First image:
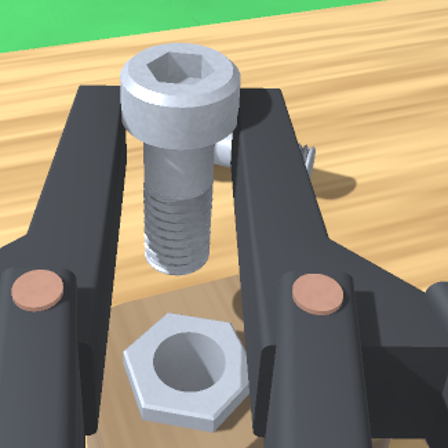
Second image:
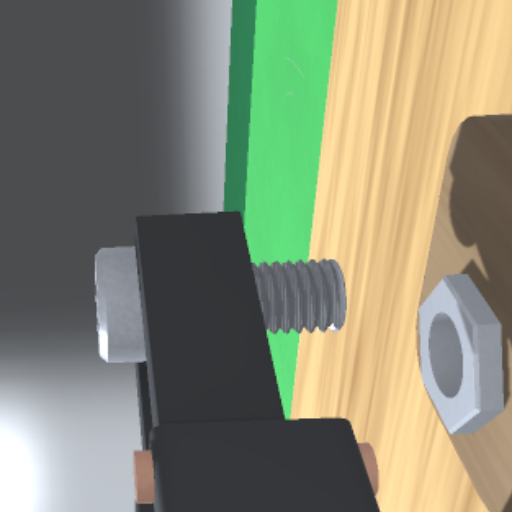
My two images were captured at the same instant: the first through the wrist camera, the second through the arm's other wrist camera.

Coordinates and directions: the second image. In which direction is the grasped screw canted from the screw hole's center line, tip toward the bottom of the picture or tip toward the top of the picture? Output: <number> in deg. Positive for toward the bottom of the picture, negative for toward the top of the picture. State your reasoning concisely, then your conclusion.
Tip at (336, 294)
30 mm back along its center line: (111, 304)
If it were straight, that would be at (111, 304)
The difference has a component of 0.0 px toward the top of the picture
At about 7.41 px/mm, that's 0.0 / 7.41 = 0.0 mm
Its back end leans asin(0.0 / 30) = 0° that way
Answer: 0

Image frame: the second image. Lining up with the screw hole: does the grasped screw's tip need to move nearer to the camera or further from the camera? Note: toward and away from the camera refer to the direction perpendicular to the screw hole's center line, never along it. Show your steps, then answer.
The second image: tip at (336, 294), screw hole at (445, 354)
The first image: tip at (177, 253), screw hole at (189, 360)
Let g be the gap along the axis, d the offset away from the second image's camera, and s the offset downward in the second image
s ≈ -8.2 mm
In the second image it looks 12.4 mm out along the axis: 0.93 g + 0.35 d + 0.01 s = 12.4
In the first image it looks -2.4 mm across the axis (right is positive): -0.87 d - 0.5 s = -2.4
Solving: g = 10.6 mm, d = 7.5 mm
Answer: nearer

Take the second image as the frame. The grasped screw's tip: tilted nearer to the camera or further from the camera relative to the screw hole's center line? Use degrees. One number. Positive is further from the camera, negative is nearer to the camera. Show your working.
If it were straight, the grasped screw would be seen about 75° from end-on
It's seen about 75° from end-on
Its back end leans 75 - 75 = 0°
Answer: 0
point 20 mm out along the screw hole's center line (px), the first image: (192, 259)
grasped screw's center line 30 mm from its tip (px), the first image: (180, 81)
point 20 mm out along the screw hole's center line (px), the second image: (281, 361)
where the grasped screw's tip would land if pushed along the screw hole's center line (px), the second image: (416, 291)
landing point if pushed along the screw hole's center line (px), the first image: (176, 303)
